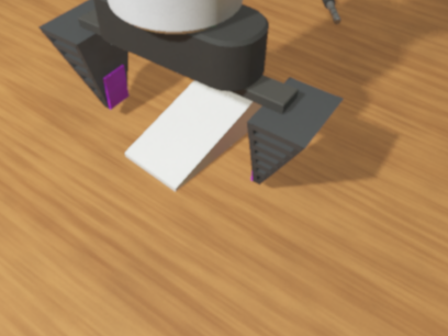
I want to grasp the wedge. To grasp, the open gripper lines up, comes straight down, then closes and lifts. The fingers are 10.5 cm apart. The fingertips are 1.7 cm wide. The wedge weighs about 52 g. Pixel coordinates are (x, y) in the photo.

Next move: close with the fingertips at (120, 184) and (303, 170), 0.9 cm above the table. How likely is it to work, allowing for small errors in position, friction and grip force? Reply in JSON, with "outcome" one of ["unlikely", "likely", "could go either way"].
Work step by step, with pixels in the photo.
Way in: clear.
Between the pads: nothing. They close 0.2 cm short of it.
Answer: {"outcome": "unlikely"}
